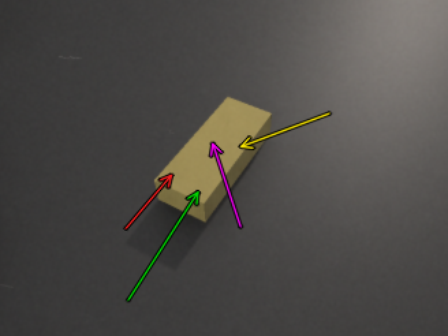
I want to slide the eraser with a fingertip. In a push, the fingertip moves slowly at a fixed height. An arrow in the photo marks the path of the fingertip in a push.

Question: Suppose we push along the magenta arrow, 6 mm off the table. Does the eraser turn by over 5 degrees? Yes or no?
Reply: Yes
